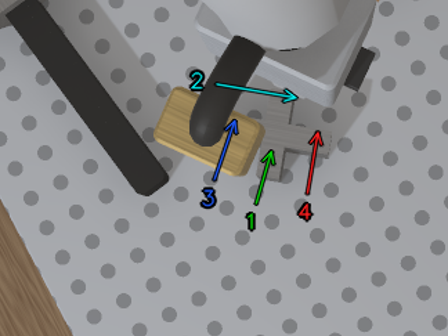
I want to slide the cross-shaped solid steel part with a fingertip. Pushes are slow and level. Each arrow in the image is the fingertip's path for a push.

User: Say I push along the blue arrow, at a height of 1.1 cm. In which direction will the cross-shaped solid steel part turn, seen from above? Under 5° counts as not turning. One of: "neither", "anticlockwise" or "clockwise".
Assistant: clockwise
